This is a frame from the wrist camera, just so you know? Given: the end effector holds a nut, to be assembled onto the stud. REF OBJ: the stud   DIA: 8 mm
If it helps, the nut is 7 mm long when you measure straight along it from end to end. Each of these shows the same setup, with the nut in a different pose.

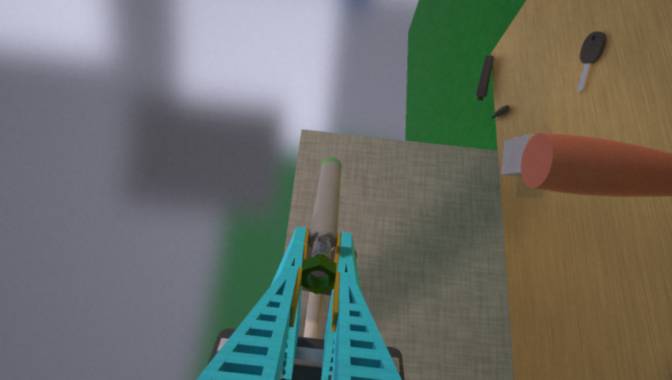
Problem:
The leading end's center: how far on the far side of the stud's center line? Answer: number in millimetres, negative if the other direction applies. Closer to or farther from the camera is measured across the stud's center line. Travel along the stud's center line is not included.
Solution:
0.0
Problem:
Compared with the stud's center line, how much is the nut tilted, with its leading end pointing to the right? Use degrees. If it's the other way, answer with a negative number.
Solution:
0
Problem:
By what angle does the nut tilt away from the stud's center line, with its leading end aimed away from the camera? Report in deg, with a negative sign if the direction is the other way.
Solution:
0
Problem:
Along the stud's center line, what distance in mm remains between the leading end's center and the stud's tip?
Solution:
4.9 mm

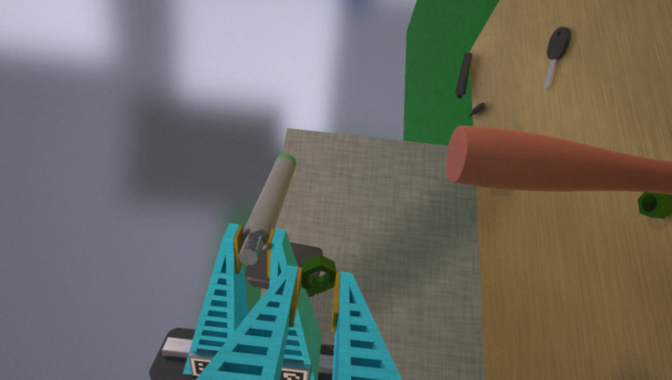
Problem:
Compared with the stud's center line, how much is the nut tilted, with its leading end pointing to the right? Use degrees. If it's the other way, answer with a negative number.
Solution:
-9
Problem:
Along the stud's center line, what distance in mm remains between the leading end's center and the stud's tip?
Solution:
1.4 mm

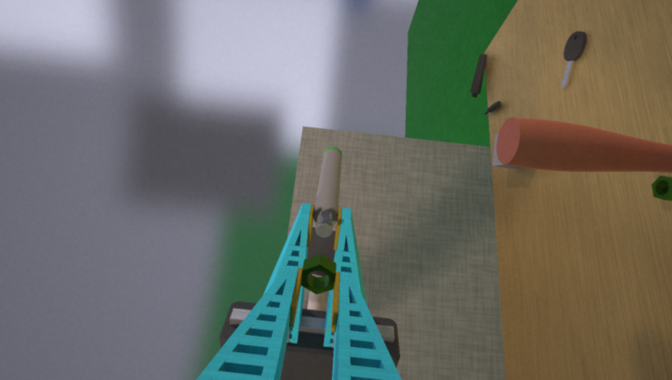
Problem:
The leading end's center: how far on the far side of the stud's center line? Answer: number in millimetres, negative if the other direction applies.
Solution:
-1.4
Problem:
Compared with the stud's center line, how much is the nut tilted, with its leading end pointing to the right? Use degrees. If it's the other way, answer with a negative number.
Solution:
0
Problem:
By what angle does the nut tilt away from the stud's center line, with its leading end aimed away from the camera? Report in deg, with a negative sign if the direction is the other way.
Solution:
0
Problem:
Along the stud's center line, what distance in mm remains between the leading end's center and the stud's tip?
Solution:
29.2 mm

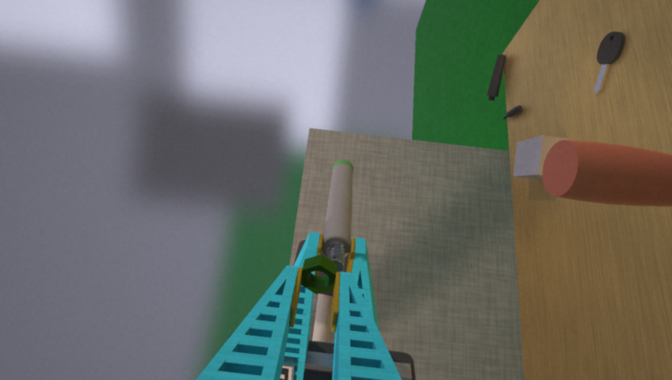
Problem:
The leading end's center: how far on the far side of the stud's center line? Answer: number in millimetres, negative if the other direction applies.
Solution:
-0.4
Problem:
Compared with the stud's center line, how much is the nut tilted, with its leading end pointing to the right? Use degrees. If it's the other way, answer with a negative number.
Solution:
2
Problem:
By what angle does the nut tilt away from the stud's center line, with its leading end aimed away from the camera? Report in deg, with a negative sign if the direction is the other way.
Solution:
-1
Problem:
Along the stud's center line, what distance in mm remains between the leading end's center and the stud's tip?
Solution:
2.0 mm

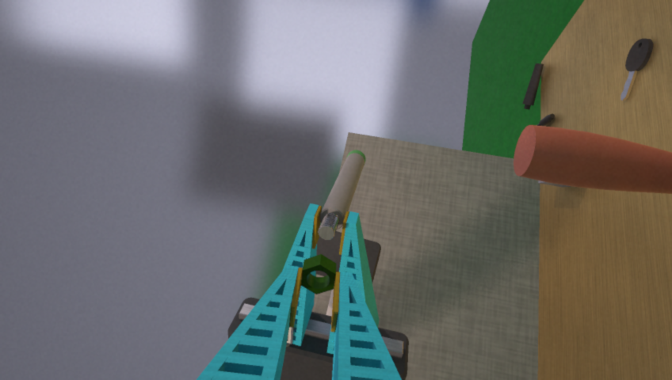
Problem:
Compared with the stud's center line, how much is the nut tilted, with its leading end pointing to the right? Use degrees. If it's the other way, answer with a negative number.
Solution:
-9
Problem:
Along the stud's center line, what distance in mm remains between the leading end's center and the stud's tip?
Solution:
25.6 mm

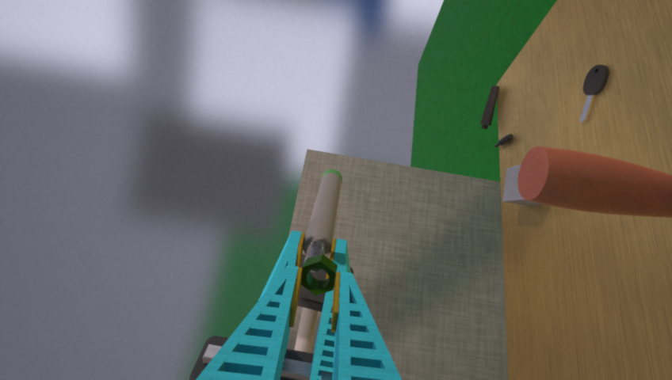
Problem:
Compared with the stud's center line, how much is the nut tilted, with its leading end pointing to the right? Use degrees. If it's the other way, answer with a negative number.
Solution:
5
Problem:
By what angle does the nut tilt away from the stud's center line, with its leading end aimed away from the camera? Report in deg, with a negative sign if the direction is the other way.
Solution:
7
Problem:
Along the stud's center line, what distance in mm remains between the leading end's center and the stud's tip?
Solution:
2.9 mm

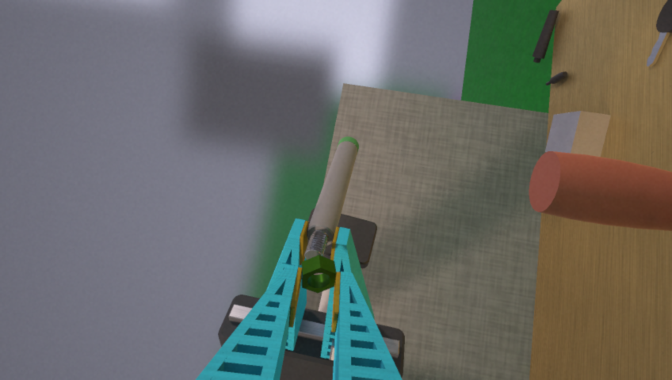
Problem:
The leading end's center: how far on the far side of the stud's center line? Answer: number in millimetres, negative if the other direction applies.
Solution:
-1.9
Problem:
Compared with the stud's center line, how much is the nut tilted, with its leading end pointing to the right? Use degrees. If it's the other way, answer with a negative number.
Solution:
-17
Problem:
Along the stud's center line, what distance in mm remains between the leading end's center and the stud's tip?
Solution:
6.3 mm

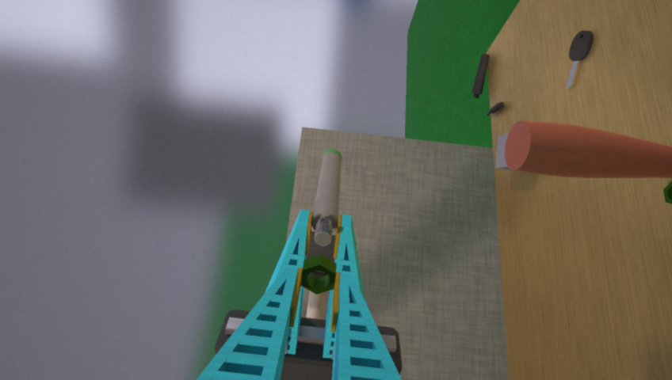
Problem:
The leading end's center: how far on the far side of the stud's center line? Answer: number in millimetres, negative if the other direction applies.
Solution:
-0.3
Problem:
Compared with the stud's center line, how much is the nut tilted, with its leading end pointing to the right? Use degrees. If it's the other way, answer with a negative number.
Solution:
0
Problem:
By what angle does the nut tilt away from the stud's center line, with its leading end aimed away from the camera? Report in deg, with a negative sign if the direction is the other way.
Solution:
0
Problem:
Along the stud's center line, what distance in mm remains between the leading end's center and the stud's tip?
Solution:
20.6 mm
